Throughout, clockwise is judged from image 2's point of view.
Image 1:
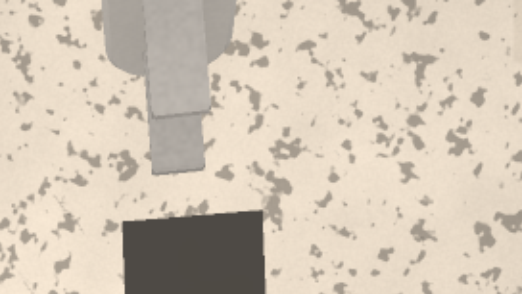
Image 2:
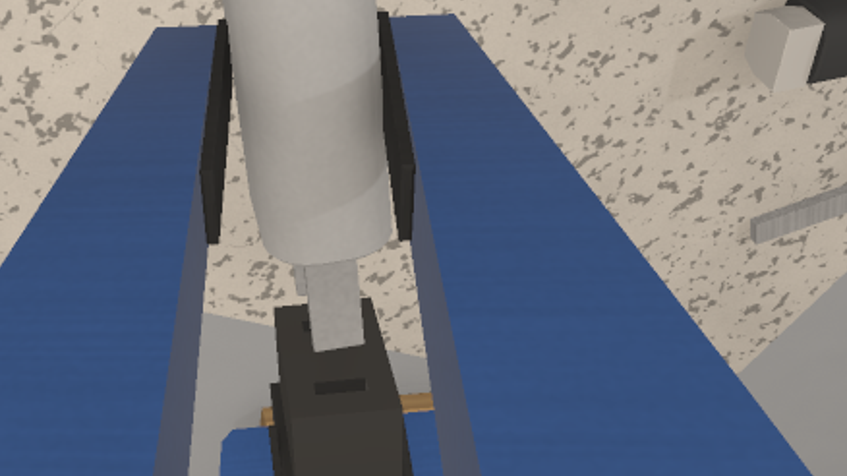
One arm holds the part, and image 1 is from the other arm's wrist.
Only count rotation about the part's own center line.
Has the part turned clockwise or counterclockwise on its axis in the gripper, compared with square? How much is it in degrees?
counterclockwise, 9°
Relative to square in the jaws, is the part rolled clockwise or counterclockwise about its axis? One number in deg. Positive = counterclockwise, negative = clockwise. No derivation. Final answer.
9
